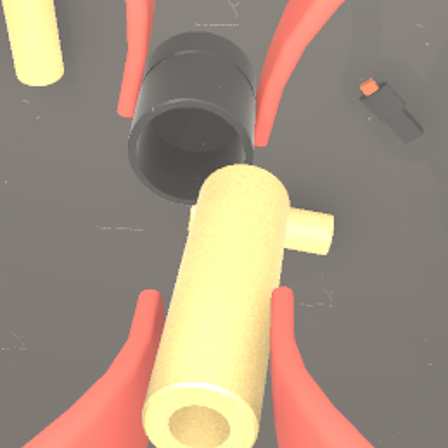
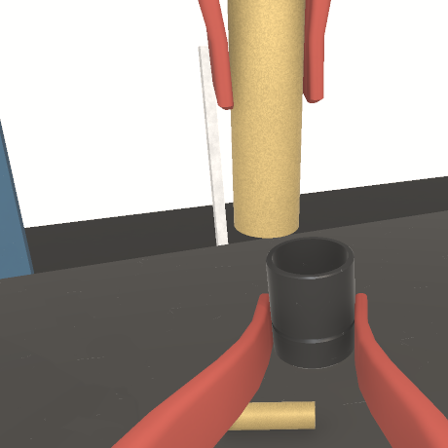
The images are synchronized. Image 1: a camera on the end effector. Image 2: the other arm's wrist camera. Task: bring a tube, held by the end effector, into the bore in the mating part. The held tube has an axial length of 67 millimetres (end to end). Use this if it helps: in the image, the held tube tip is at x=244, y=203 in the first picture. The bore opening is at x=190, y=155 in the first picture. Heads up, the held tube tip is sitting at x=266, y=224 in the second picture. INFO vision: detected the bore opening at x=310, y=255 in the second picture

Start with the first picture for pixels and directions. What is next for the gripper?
Tilt the tube's rear end 4.7° right, pivoting on its tip. Move the tube 12.5 mm left and 5.1 mm closer to the camera. Then guide it straight in.
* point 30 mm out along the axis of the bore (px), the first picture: x=179, y=234
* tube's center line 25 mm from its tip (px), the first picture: x=230, y=273
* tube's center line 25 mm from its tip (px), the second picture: x=266, y=143
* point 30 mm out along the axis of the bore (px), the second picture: x=305, y=161
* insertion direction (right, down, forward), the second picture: [0.01, 0.85, 0.52]
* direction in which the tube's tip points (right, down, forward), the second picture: [-0.07, 0.86, 0.50]
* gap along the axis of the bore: 9.1 mm
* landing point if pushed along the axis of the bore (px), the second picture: x=269, y=250
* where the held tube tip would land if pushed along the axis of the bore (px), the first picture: x=245, y=180
